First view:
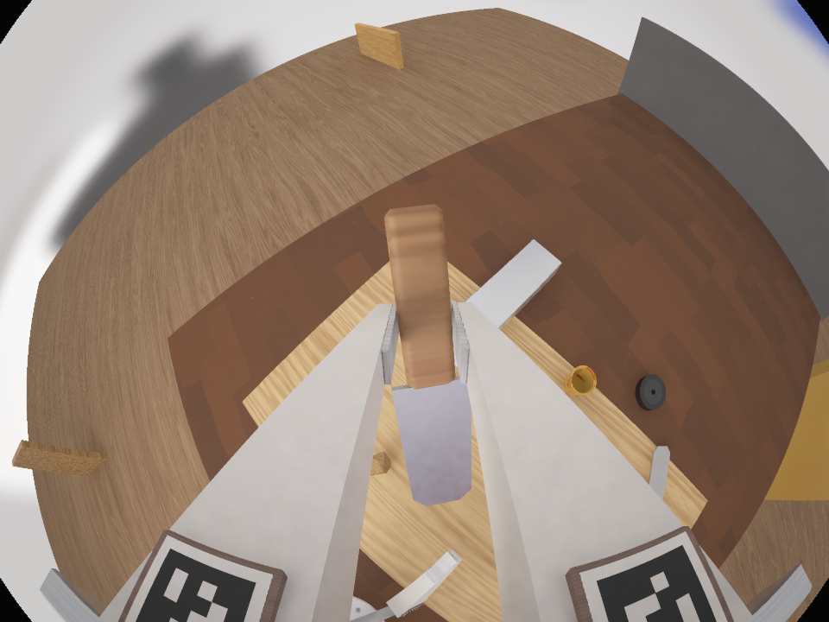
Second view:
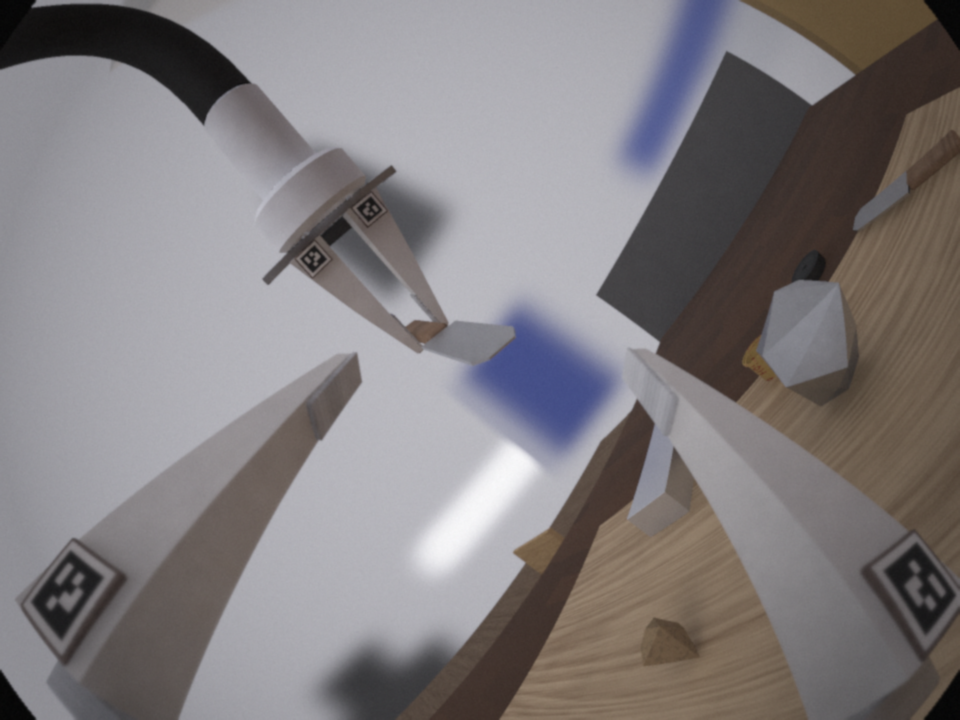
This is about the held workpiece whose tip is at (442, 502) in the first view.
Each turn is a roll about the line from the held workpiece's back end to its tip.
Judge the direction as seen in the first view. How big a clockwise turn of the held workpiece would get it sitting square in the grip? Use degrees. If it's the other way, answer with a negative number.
9
